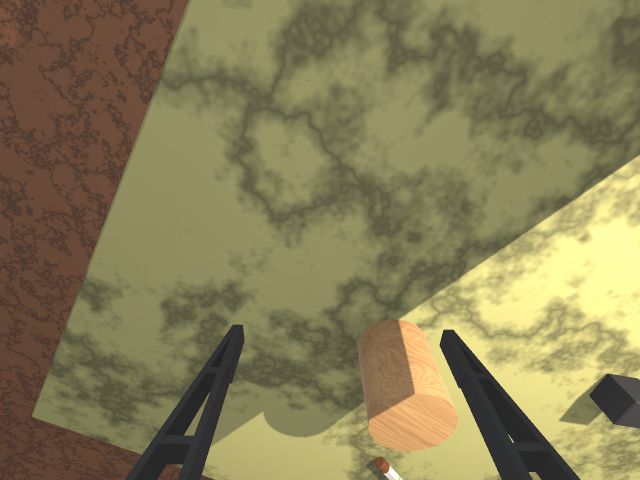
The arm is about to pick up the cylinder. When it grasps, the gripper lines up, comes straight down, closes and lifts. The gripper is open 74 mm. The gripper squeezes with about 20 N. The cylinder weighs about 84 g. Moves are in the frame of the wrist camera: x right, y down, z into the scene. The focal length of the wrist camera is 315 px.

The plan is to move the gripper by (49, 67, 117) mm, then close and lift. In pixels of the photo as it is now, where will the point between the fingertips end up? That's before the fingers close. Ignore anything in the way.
(397, 377)

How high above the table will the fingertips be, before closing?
18 mm

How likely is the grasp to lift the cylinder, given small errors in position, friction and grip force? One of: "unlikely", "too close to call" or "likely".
likely

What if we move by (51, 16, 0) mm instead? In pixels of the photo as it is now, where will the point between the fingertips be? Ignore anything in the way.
(479, 376)

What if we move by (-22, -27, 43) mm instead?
(294, 256)

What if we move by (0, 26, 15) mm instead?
(340, 384)

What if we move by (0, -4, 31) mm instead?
(338, 307)
